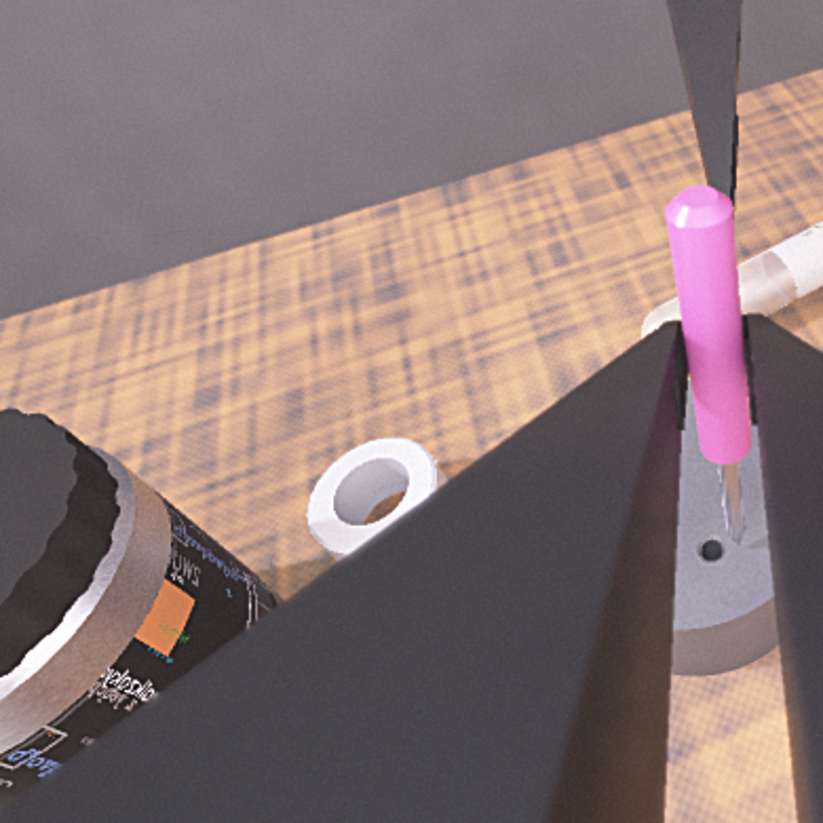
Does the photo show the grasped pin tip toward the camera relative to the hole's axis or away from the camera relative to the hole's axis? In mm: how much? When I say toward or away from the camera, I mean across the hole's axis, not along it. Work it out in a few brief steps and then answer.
Tip at [737, 544], hole at [711, 548]
Gap along the axis ≈ 2.0 mm
Pushed straight in, it lands at [738, 548]
Its miss has a component of 5.2 px toward the camera
Scale that way ≈ 4.31 px/mm
Offset = 5.2 / 4.31 = 1.2 mm
Answer: toward, 1.2 mm
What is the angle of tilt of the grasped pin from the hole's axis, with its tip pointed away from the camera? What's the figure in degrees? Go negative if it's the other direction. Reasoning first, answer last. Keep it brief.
Tip at [737, 544]
50 mm back along its center line: [719, 388]
If it were straight, that would be at [719, 415]
The difference has a component of 27.2 px away from the camera
At about 4.7 px/mm, that's 27.2 / 4.7 = 5.8 mm
Its rear end leans asin(5.8 / 50) = 7° that way, so its tip points toward the camera
Answer: -7
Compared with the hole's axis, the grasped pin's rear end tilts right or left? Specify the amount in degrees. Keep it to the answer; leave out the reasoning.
right, 1 degree
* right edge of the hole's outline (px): [722, 546]
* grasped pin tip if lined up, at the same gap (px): [711, 544]
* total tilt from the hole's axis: 7 degrees
